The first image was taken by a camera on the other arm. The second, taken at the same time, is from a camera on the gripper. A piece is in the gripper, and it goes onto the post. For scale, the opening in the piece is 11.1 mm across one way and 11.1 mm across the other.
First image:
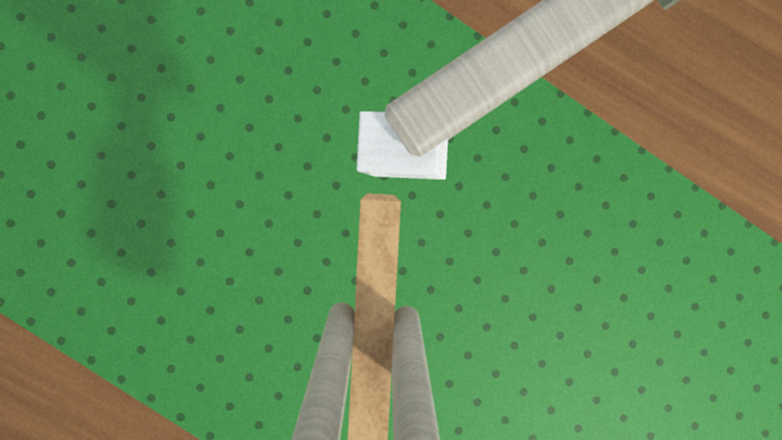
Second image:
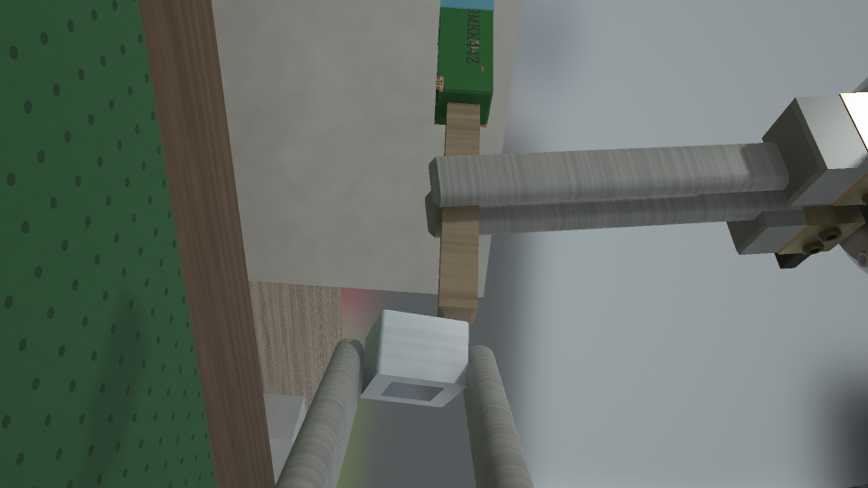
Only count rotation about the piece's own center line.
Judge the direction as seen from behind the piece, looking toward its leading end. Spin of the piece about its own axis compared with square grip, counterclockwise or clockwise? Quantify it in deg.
14° clockwise

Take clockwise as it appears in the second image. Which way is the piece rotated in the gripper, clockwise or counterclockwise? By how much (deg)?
14° clockwise

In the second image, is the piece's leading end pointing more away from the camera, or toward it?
away
